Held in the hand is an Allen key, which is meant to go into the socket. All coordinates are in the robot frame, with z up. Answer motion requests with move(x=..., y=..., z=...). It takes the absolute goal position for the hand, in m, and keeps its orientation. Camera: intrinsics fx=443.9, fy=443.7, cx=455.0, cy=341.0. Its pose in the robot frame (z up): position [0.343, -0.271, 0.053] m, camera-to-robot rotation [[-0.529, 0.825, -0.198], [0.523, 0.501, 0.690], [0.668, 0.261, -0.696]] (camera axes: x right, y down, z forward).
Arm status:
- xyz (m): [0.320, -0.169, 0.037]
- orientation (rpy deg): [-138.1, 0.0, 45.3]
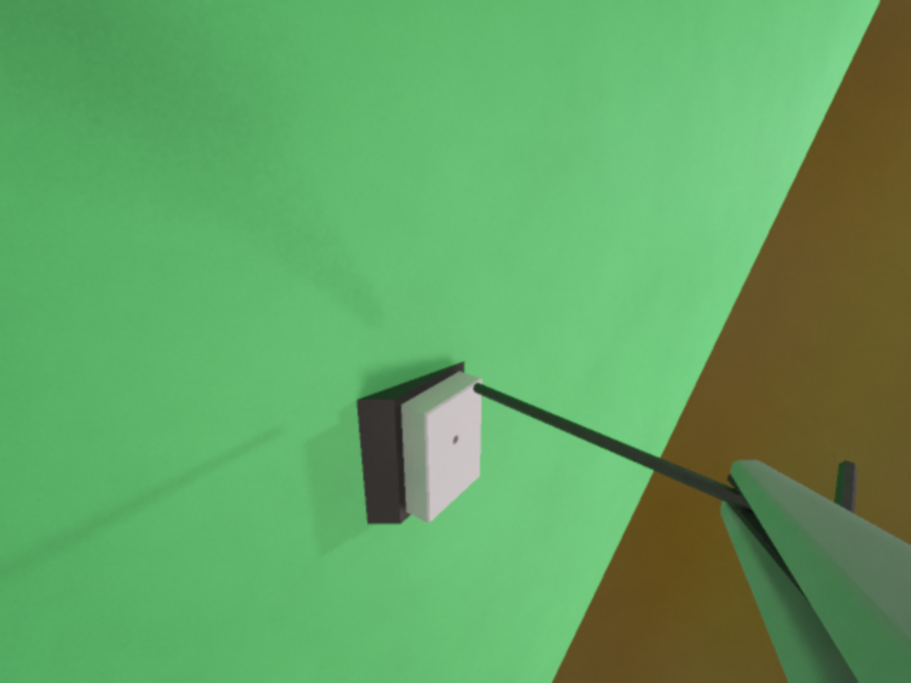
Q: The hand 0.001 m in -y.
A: move(x=0.320, y=-0.170, z=0.037)

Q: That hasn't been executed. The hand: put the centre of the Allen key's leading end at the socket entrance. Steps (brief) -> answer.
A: Now at [0.320, -0.169, 0.037]
Move by [0.014, 0.019, -0.011]
x: 0.320 + 0.014 = 0.334
y: -0.169 + 0.019 = -0.150
z: 0.037 - 0.011 = 0.026
Answer: move(x=0.334, y=-0.150, z=0.026)
